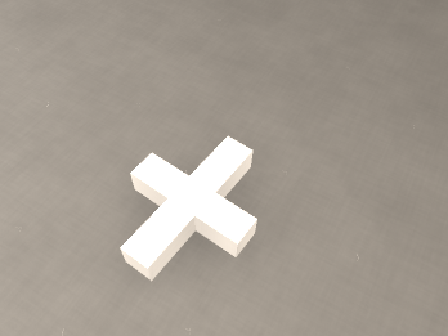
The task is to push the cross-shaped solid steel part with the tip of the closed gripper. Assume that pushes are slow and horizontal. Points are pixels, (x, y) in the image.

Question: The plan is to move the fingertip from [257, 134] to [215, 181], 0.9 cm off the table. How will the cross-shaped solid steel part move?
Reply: It slides along with almost no turn.
